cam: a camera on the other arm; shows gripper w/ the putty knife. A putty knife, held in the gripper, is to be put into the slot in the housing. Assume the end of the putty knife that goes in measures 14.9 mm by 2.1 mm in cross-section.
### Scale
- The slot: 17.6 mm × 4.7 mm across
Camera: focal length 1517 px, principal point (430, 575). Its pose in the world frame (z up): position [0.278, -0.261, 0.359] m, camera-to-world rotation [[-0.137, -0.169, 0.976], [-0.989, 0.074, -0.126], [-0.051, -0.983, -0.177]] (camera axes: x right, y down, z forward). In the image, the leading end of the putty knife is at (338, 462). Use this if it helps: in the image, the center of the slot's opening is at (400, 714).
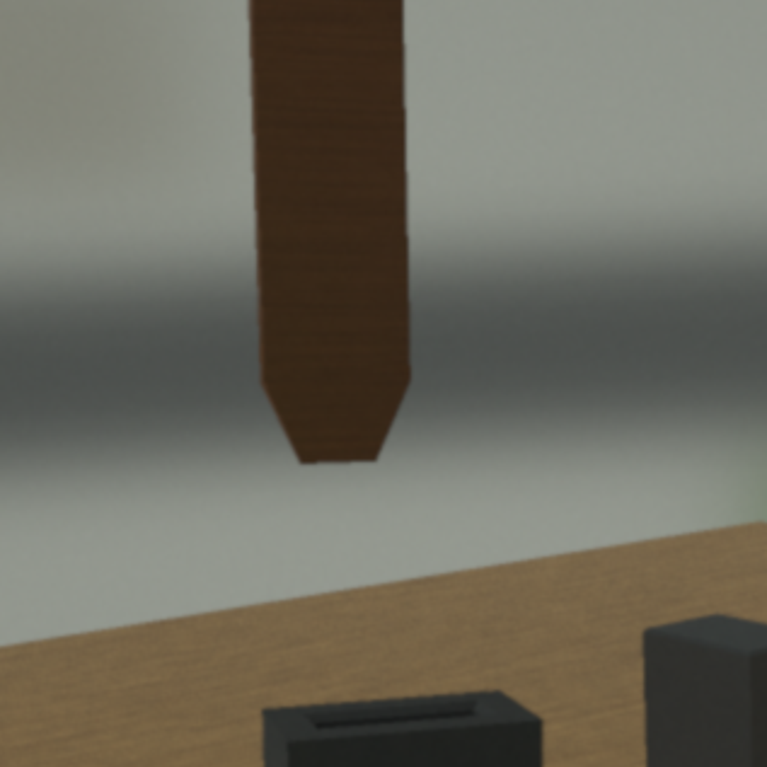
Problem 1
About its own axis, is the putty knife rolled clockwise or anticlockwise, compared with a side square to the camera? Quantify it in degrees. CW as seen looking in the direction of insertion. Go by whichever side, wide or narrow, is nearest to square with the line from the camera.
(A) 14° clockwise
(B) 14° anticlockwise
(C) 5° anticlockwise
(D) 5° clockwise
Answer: B

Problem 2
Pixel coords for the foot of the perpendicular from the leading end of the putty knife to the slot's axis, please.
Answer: (397, 461)

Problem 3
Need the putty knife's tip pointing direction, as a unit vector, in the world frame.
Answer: [-0.04, 0.04, -1.00]

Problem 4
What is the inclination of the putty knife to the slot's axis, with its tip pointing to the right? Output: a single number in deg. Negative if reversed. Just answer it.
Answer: 0

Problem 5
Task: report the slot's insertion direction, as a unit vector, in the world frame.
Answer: [-0.01, 0.05, -1.00]

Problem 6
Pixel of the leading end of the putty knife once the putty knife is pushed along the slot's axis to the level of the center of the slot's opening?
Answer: (342, 718)

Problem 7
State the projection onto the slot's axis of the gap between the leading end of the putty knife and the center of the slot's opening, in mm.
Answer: 26

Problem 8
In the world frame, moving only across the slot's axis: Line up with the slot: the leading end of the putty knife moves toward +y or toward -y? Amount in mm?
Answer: 6 mm -y

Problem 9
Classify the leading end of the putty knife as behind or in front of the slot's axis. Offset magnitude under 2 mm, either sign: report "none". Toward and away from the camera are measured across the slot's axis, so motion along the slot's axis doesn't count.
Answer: none

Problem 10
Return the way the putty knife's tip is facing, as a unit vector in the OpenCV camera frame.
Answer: [0.02, 0.99, 0.13]

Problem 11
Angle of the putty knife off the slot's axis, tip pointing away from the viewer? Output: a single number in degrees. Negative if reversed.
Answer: -2

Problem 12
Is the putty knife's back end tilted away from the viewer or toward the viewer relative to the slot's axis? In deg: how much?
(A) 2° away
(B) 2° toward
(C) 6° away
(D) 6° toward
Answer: A
